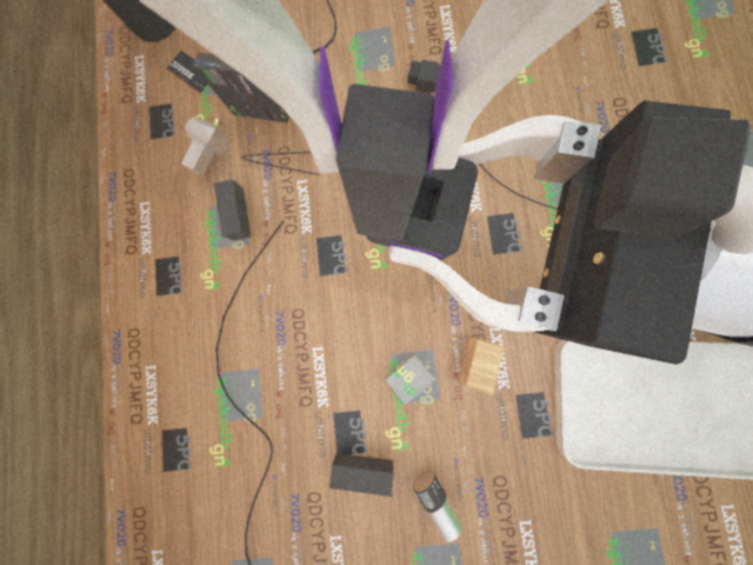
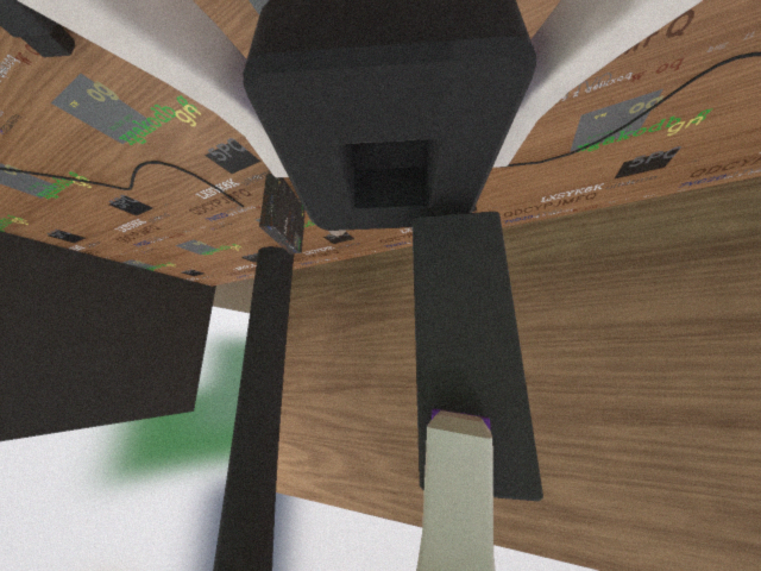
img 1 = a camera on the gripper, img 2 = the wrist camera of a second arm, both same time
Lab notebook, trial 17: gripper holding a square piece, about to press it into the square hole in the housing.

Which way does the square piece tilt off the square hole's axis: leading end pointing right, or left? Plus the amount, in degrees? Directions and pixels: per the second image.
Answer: 2 degrees right
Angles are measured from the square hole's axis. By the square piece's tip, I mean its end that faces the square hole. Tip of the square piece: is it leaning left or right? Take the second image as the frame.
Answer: Right.
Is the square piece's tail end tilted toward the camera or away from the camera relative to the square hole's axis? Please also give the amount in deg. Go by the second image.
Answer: 2 degrees away
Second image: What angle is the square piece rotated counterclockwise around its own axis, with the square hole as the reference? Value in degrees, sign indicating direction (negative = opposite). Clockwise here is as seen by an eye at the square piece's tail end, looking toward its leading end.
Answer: 6
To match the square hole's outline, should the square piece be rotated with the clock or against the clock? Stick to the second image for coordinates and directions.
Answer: with
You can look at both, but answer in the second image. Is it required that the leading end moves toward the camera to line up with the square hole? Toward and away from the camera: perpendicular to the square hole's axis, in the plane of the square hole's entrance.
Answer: Yes
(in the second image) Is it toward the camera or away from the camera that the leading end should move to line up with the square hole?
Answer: Toward
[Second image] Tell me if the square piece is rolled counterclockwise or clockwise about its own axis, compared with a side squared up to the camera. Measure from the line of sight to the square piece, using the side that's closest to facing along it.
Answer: Clockwise
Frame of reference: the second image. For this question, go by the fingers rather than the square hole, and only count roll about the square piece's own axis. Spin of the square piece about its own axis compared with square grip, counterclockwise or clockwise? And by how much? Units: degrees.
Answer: 10 degrees clockwise
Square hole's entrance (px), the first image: (417, 195)
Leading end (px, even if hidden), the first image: (382, 215)
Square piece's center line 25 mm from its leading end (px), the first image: (383, 192)
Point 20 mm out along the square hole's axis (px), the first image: (425, 177)
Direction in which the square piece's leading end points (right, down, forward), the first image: [0.01, 0.10, 0.99]
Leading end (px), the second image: (451, 234)
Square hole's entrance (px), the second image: (391, 181)
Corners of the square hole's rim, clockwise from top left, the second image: (339, 146), (442, 140), (429, 207), (354, 210)
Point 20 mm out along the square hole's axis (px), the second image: (393, 247)
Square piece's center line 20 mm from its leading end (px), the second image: (456, 297)
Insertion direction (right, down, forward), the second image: [-0.01, -0.93, 0.36]
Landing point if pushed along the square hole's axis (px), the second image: (448, 213)
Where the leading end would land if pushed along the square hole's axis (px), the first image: (381, 220)
